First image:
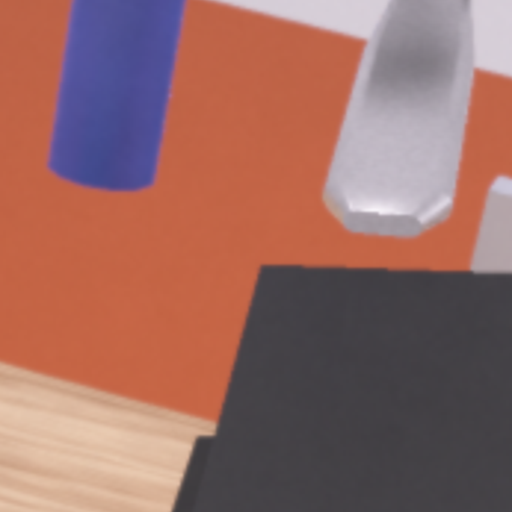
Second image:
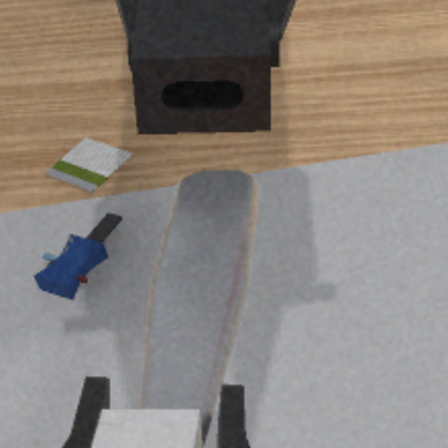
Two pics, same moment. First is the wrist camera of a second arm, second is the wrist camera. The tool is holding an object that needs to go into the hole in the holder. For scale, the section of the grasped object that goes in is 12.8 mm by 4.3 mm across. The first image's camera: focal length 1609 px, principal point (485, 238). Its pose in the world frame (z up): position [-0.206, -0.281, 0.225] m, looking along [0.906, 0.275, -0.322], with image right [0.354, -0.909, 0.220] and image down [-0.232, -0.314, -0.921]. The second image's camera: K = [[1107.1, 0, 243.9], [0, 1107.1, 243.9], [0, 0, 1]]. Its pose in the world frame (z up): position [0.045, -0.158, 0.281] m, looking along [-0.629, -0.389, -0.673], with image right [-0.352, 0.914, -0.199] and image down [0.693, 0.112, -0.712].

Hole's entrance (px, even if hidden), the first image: (405, 350)
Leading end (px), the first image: (382, 223)
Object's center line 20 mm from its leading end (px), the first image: (405, 121)
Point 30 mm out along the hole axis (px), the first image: (416, 205)
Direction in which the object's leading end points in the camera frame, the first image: [-0.07, 0.55, -0.83]
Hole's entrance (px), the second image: (202, 96)
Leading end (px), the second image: (220, 177)
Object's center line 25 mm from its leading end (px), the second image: (205, 256)
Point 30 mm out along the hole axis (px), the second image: (199, 197)
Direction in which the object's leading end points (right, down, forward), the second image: [0.06, -0.48, 0.88]
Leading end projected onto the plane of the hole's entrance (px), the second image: (220, 95)
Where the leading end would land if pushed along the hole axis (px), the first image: (367, 348)
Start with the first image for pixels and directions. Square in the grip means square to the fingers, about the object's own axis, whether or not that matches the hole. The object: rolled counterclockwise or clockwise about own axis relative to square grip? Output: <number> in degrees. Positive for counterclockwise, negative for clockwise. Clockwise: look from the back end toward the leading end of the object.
+7
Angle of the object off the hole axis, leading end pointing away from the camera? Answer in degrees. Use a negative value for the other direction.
+9
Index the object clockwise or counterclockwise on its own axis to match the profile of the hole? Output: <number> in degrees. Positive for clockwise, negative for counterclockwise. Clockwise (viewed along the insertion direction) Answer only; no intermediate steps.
+2
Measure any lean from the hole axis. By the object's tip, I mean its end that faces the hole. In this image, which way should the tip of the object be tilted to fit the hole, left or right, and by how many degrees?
Right, 3 degrees
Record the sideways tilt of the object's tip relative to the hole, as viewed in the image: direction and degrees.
Left, 3°
